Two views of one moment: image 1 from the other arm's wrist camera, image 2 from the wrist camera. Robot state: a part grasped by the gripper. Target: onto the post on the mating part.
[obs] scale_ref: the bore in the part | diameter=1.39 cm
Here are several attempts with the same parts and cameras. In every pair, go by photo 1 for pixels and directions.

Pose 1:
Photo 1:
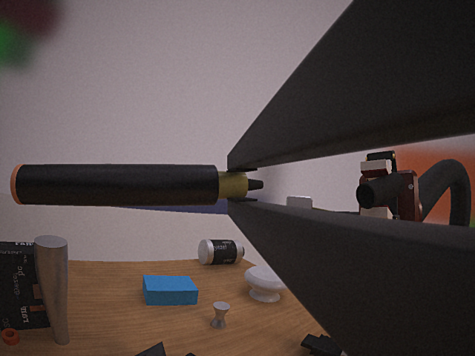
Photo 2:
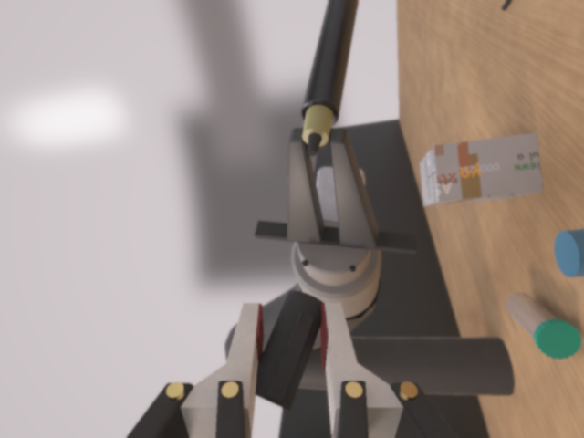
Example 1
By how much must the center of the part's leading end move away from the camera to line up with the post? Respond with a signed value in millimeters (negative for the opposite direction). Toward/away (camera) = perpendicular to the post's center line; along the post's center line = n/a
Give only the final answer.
9
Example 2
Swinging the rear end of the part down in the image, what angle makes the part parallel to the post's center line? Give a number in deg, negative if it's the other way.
11
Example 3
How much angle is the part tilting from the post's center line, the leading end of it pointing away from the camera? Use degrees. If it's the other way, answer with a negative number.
-2
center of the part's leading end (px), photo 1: [365, 196]

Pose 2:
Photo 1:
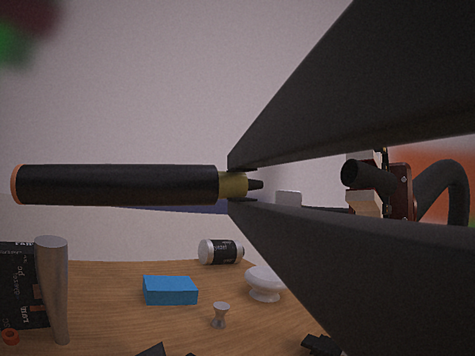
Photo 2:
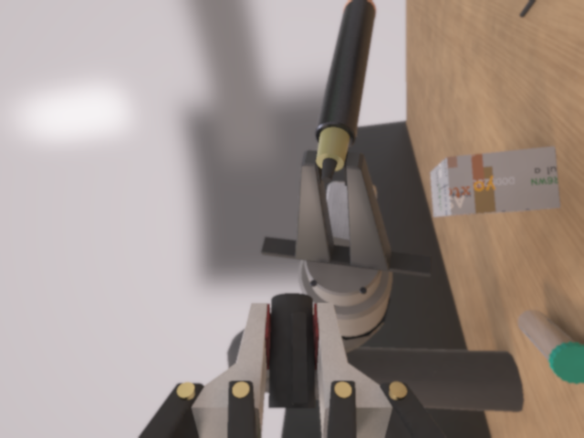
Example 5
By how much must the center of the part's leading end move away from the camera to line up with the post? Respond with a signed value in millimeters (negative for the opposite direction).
10
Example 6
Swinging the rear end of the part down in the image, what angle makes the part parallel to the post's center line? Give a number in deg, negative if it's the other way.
-12
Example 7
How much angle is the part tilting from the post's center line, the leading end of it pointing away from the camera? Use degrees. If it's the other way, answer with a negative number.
3
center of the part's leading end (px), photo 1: [349, 172]

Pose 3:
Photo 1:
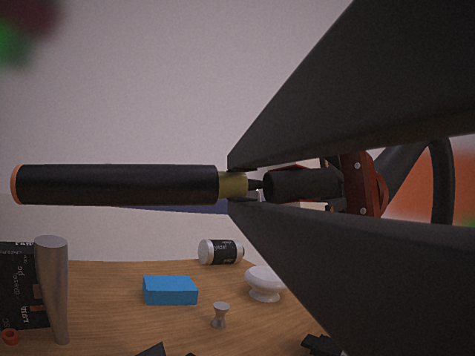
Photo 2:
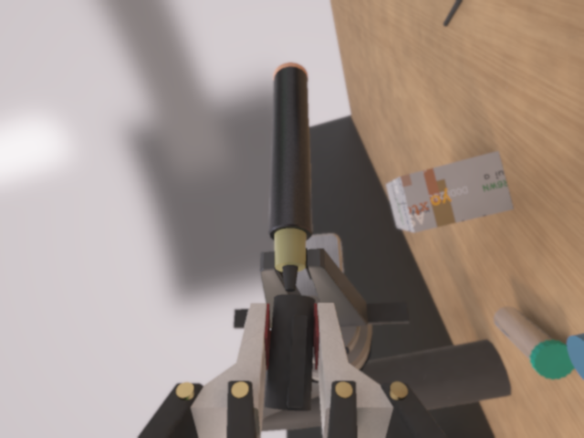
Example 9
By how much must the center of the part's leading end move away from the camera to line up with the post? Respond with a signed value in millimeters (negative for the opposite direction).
0
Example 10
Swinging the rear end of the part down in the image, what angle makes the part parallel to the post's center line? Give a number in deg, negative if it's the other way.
5
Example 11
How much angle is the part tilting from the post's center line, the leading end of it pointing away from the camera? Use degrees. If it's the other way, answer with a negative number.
4
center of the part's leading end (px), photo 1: [267, 188]
